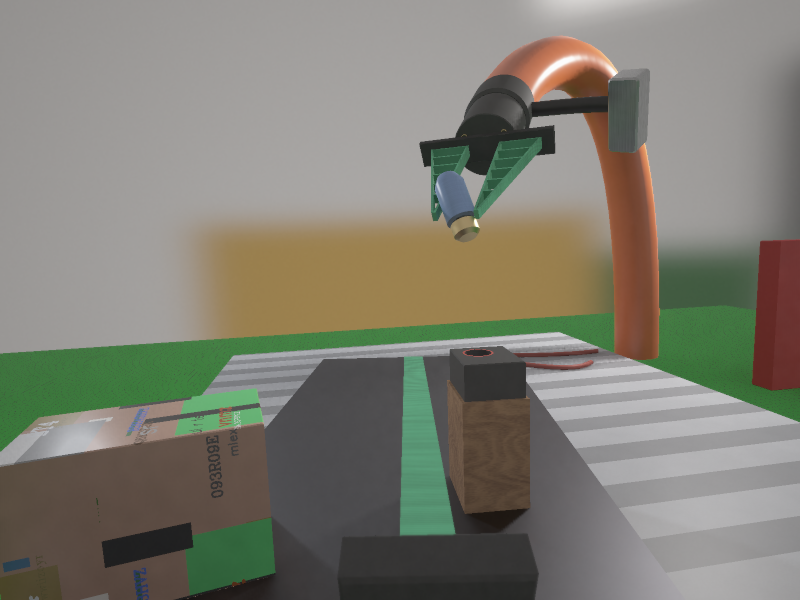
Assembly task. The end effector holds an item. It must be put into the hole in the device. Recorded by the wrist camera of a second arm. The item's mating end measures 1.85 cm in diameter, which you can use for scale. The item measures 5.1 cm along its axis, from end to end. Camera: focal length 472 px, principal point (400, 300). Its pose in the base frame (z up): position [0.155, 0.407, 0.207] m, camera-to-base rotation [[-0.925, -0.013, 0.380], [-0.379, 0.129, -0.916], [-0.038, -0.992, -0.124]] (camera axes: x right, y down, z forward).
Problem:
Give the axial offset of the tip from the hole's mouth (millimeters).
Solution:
81 mm

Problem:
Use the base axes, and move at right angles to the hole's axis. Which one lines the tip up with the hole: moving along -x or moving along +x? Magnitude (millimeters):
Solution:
-x, 5 mm

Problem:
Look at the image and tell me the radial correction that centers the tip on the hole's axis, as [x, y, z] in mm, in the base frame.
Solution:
[-5.3, 0.2, 0.0]

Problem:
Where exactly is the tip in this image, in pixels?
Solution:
(468, 237)

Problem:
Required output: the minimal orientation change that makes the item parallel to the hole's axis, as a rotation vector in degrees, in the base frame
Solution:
[-20, -23, 0]

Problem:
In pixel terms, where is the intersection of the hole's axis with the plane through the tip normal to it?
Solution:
(475, 237)

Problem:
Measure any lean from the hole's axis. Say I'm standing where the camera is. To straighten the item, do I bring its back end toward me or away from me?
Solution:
Toward

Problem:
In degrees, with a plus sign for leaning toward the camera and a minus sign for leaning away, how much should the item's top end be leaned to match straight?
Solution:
+26.0°

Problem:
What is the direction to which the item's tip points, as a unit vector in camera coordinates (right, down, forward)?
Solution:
[0.26, 0.90, -0.35]

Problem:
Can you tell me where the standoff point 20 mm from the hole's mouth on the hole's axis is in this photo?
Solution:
(477, 324)

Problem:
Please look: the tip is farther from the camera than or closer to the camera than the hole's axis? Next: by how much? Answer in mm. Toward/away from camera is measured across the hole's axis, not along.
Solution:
Unclear from this view: probably between 8 mm closer and 4 mm farther. A closer look or another angle would help.

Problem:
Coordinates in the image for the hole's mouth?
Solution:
(477, 352)

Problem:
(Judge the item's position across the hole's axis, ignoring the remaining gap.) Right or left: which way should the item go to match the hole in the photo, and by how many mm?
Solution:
Right, 5 mm

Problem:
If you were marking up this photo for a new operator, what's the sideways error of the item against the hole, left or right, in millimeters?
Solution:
Left, 5 mm

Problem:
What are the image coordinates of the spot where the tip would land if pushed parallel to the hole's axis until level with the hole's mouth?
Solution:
(470, 352)

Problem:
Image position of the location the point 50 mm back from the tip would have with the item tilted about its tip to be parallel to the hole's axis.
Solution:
(466, 162)

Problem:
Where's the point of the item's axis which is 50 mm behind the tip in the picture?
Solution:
(446, 178)

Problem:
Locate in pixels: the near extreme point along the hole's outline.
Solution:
(478, 356)

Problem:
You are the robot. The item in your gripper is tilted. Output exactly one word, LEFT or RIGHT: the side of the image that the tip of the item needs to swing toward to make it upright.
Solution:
LEFT

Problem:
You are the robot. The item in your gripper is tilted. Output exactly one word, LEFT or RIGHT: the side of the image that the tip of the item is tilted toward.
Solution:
RIGHT
